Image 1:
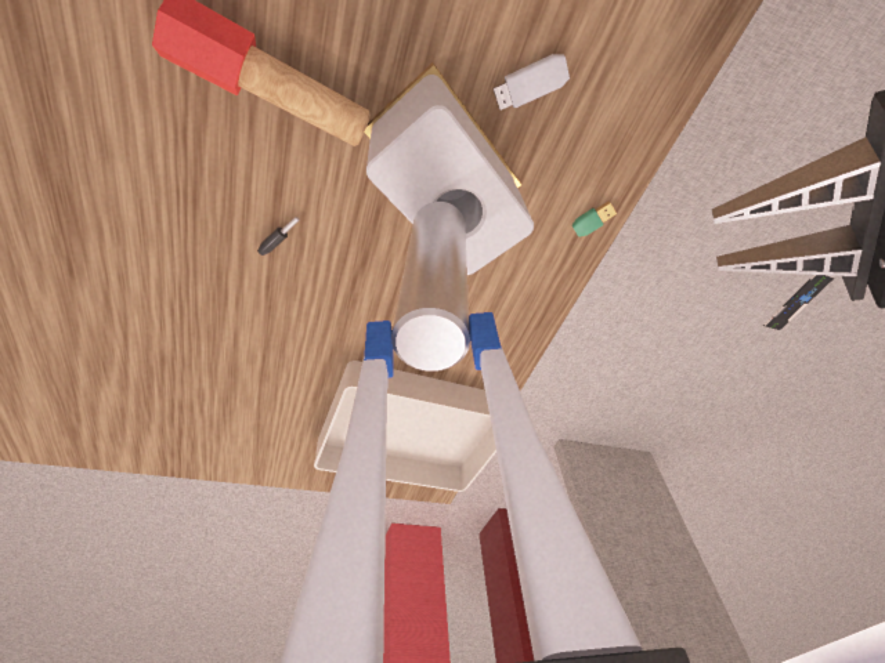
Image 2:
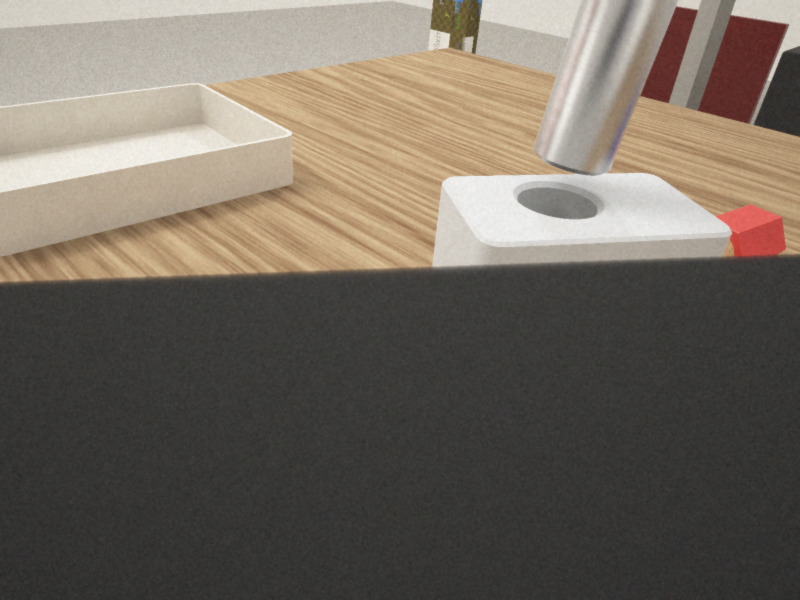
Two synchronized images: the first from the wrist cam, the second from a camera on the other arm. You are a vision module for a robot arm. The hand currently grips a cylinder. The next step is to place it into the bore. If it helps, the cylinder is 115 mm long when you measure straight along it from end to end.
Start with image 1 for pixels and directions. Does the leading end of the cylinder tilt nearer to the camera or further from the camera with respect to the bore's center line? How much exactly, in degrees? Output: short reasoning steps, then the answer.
If it were straight, the cylinder would be seen about 29° from end-on
It's seen about 23° from end-on
Its back end leans 29 - 23 = 6° nearer to the camera, so its leading end points further from the camera
So: 6° further
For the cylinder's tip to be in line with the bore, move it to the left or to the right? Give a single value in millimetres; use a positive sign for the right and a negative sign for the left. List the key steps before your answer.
Leading end at (439, 225), bore at (457, 215)
Gap along the axis ≈ 10.9 mm
Pushed straight in, it lands at (438, 216)
Its miss has a component of 19.8 px to the left
Scale that way ≈ 1.66 px/mm
Offset = 19.8 / 1.66 = 11.9 mm
So: 11.9
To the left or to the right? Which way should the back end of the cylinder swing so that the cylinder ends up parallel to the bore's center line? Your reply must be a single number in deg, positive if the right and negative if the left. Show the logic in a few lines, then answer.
Leading end at (439, 225)
50 mm back along its center line: (436, 265)
If it were straight, that would be at (445, 273)
The difference has a component of 7.9 px to the left
At about 1.99 px/mm, that's 7.9 / 1.99 = 4.0 mm
Its back end leans asin(4.0 / 50) = 5° that way, so its leading end points to the right
So: 5
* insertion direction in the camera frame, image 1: [-0.07, -0.66, 0.75]
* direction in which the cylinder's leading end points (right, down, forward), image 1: [0.03, -0.58, 0.81]
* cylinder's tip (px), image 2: (569, 162)
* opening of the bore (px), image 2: (558, 198)
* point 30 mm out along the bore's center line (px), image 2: (576, 122)
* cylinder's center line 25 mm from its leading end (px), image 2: (593, 98)
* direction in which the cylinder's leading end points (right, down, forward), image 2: [-0.20, 0.84, 0.50]
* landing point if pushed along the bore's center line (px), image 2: (563, 188)
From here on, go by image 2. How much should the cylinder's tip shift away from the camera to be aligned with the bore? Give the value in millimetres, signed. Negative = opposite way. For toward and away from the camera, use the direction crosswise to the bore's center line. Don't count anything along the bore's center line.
-12.0
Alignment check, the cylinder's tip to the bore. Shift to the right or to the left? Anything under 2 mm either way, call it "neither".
neither
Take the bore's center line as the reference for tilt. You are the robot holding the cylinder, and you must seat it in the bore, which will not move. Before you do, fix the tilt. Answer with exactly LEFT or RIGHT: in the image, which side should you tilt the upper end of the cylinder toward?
LEFT
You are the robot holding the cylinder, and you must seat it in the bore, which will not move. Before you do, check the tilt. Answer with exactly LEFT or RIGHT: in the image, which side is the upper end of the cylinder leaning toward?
RIGHT
